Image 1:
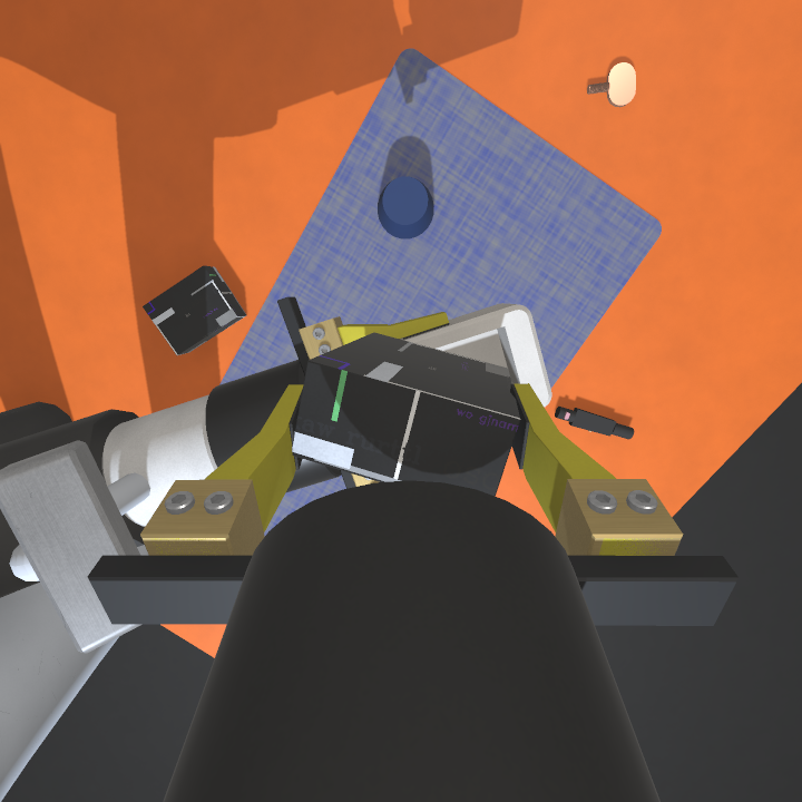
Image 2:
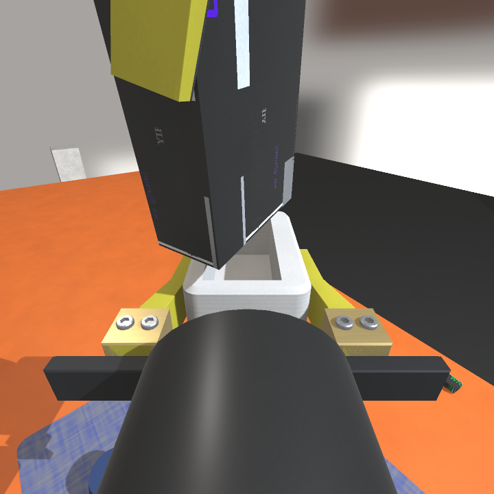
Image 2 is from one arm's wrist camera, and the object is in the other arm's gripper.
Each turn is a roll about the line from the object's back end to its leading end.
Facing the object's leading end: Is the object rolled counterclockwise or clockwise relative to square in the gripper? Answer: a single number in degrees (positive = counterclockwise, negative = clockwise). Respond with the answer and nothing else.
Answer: 14
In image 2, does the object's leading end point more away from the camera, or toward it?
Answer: away
